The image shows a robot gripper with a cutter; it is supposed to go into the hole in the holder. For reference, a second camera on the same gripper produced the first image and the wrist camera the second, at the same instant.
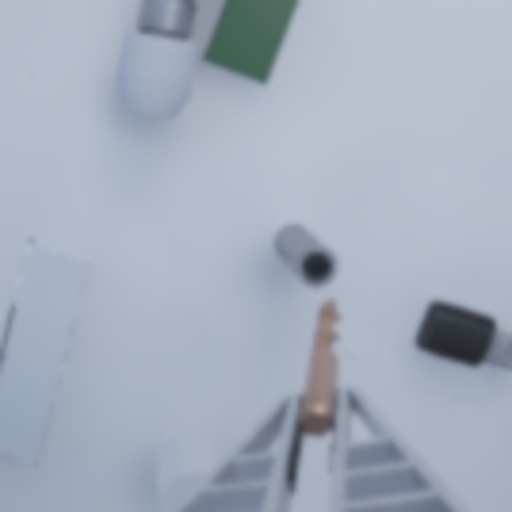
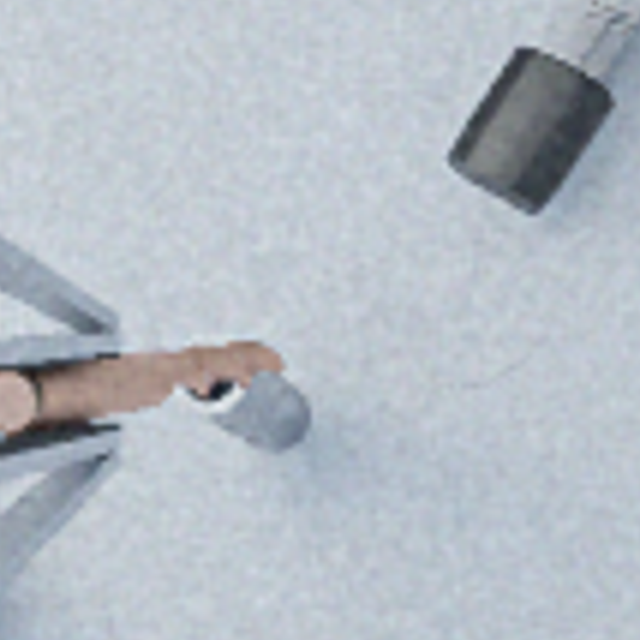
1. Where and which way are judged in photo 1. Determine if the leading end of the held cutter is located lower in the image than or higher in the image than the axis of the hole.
Lower
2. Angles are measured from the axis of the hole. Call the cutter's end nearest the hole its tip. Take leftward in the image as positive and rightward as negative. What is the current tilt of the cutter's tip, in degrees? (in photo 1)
-14.6°
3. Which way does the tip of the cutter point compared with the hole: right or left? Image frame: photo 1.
Right
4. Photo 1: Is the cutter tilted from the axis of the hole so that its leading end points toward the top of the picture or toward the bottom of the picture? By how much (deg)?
Up, 0.7°
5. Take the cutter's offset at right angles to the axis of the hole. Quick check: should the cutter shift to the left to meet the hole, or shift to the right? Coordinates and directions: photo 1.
It should shift to the left.
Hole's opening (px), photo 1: (316, 266)
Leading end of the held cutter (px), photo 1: (330, 308)
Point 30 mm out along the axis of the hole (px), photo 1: (342, 293)
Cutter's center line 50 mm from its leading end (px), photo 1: (322, 373)
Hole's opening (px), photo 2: (209, 373)
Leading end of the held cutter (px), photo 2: (264, 360)
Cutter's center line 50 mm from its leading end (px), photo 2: (124, 383)
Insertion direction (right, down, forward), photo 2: [0.30, 0.24, 0.92]
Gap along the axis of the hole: 7 mm
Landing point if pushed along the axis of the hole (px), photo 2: (278, 371)
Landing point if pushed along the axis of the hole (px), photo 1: (324, 301)
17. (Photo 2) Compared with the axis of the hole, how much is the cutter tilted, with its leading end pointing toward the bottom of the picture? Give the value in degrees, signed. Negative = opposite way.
-14.3
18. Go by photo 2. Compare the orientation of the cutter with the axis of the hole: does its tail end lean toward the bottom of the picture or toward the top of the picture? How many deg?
Down, 14.3°
